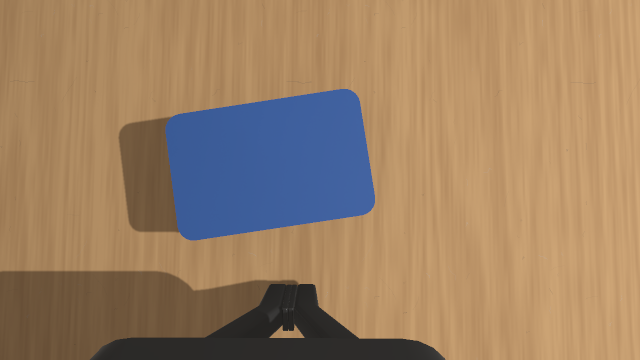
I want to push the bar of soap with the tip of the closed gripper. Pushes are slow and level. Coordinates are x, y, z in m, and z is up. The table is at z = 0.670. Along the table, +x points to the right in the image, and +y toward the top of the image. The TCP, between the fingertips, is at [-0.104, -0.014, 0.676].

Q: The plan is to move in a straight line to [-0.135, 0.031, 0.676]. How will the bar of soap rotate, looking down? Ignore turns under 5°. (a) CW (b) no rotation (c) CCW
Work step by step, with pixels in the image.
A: The push goes from [292, 294] to [232, 205].
In the image, it goes mostly up.
The center of mass is at [274, 166].
The push's line passes left of the center of mass.
Pushing up, left of the center of mass, turns it clockwise.
Answer: a
